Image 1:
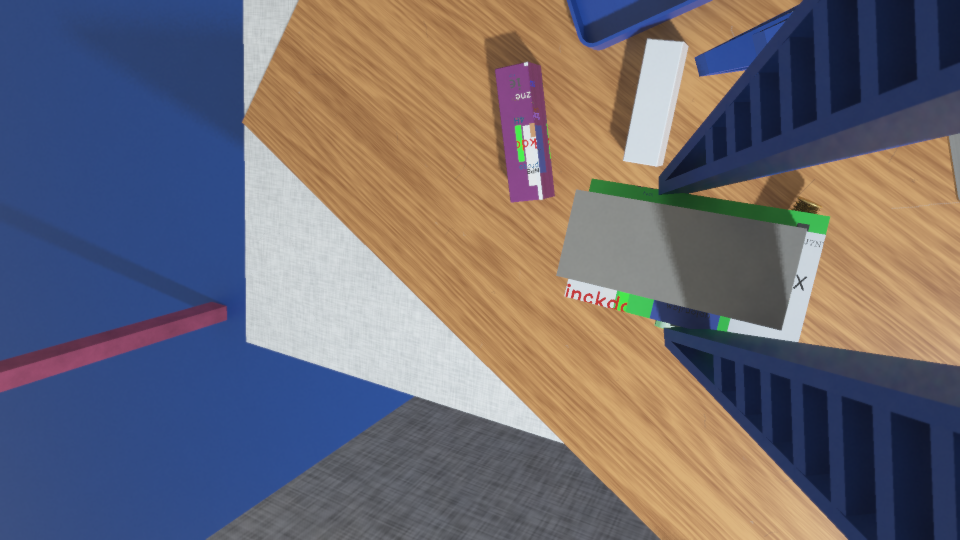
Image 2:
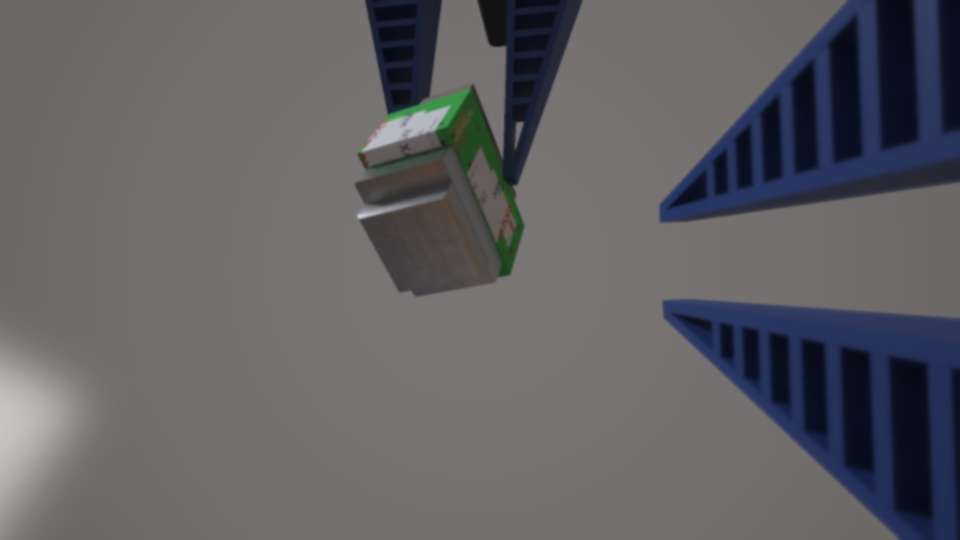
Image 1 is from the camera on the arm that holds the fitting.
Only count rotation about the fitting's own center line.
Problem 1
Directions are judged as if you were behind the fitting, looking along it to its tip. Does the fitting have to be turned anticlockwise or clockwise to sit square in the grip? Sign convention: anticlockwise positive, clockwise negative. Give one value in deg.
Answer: 15
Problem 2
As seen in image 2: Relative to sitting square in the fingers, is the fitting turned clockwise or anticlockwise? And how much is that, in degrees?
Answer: 15 deg anticlockwise
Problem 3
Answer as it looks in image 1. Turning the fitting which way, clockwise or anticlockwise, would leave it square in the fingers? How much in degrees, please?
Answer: 15 deg anticlockwise
